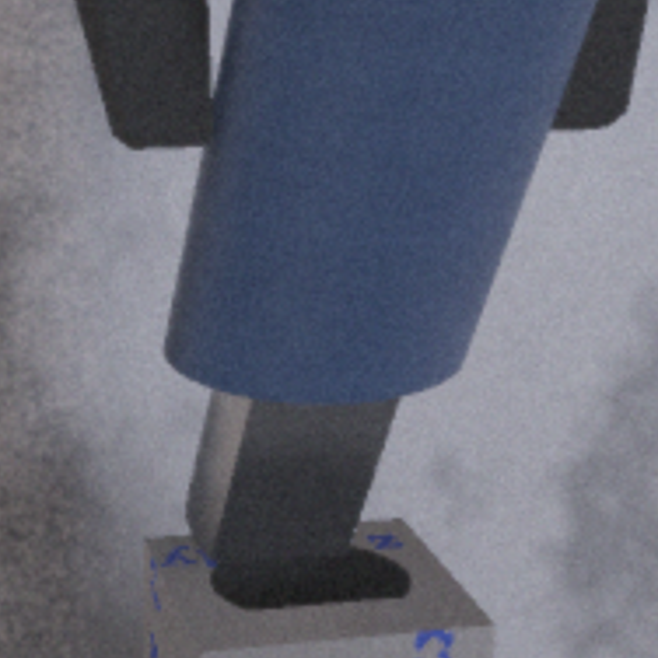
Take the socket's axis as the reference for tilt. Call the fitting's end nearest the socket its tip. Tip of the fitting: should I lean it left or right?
Right.

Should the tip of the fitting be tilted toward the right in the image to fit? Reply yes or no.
yes

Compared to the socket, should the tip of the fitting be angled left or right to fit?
Right.

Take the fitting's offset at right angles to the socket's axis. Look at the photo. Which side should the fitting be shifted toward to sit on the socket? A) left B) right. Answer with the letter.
B

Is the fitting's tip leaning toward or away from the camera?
It's leaning away from the camera.

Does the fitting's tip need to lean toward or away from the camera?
It needs to lean toward the camera.

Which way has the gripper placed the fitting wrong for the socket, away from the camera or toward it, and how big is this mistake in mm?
Away from the camera, 4.6 mm.

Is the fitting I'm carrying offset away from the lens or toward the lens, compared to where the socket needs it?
It's offset away from the lens.
